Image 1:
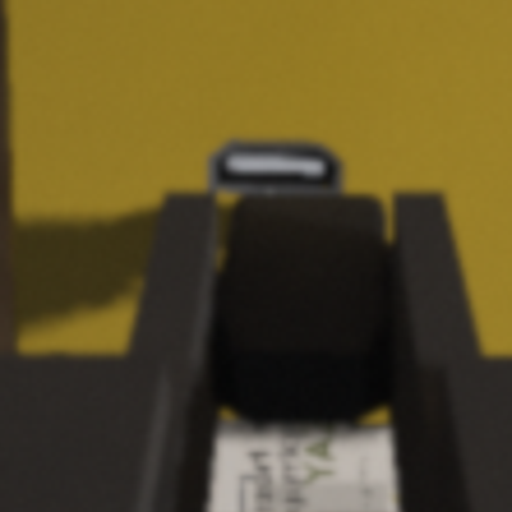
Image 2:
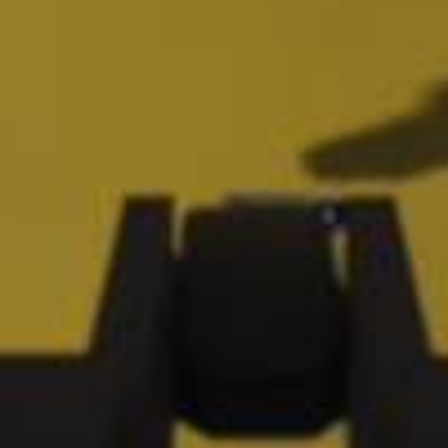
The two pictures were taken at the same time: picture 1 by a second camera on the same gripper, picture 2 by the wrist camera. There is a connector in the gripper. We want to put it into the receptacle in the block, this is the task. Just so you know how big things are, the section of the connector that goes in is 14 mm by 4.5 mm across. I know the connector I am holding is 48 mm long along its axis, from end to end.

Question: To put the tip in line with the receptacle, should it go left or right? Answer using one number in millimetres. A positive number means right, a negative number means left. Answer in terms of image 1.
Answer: -4.6
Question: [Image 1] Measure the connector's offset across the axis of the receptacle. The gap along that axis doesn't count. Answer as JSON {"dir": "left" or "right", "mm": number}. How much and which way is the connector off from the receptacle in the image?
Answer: {"dir": "right", "mm": 4.6}
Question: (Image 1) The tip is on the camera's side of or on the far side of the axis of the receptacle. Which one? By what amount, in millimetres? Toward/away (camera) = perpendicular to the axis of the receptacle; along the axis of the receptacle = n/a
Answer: Far side, 2.2 mm
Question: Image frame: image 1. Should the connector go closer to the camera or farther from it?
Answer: Closer
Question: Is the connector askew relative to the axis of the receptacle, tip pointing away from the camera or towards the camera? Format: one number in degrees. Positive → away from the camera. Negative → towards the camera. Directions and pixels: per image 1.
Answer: 1
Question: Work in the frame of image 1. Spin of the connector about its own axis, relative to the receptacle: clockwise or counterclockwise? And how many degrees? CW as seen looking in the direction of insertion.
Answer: Counterclockwise, 1°
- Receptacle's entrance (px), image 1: (275, 167)
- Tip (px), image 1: (310, 210)
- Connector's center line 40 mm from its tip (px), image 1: (302, 351)
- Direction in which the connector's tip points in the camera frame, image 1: [0.02, -0.32, 0.95]
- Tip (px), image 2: (253, 220)
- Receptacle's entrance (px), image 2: (287, 219)
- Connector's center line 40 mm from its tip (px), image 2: (261, 368)
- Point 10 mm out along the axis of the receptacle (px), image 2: (291, 247)
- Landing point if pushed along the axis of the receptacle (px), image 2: (252, 198)
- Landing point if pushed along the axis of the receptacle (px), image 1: (312, 189)
